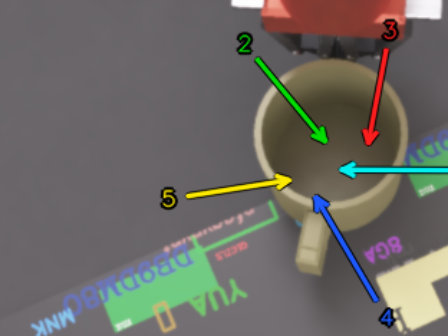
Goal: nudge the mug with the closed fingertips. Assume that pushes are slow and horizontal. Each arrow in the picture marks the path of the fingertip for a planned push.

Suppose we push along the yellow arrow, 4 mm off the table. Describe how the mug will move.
It slides along with almost no turn.
